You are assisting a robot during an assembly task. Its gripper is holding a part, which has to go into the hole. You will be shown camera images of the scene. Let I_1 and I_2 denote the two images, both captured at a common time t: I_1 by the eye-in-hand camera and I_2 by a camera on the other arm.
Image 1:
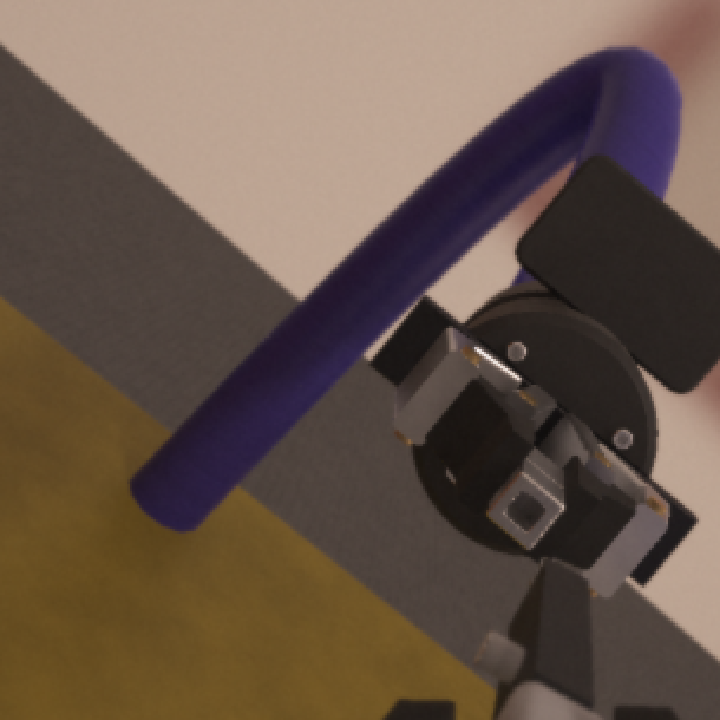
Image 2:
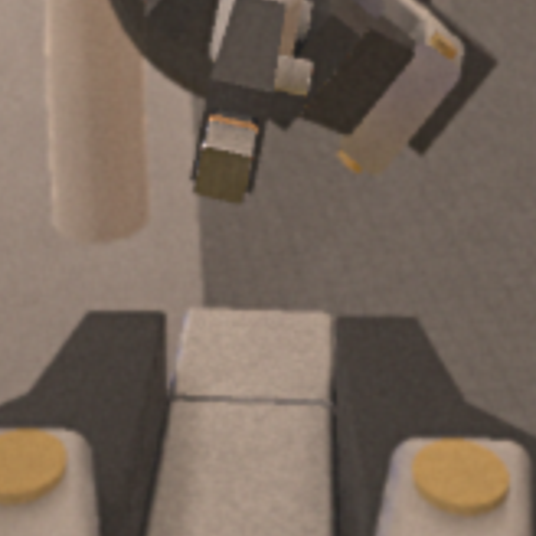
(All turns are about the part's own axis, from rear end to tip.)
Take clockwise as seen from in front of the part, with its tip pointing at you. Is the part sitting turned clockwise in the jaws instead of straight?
no
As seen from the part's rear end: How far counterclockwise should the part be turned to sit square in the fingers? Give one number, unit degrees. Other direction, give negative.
27
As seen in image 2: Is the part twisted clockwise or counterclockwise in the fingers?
counterclockwise
